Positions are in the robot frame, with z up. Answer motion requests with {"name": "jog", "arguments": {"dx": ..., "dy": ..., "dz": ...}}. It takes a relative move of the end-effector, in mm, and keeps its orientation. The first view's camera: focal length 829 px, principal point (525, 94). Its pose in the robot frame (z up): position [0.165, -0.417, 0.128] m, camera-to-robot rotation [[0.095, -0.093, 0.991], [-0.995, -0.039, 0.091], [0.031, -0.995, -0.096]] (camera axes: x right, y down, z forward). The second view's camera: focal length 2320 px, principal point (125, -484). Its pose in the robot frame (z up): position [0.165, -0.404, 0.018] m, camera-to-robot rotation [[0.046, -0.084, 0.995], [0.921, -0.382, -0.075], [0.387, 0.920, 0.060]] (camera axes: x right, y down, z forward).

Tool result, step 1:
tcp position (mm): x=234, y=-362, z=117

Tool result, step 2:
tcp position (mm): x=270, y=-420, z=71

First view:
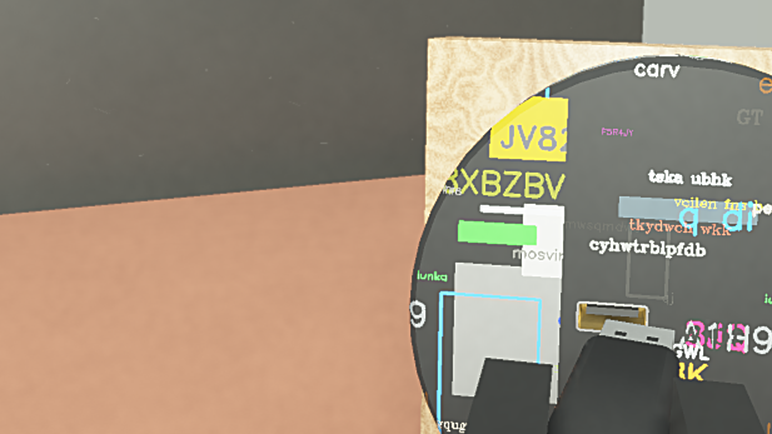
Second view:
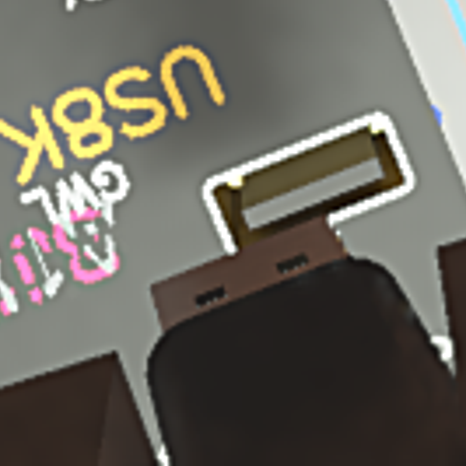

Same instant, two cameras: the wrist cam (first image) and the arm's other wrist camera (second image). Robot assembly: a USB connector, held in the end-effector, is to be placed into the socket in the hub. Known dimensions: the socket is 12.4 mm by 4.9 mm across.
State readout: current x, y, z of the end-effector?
x=270, y=-420, z=71

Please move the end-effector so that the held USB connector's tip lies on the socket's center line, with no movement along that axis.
{"name": "jog", "arguments": {"dx": 0, "dy": 5, "dz": -1}}
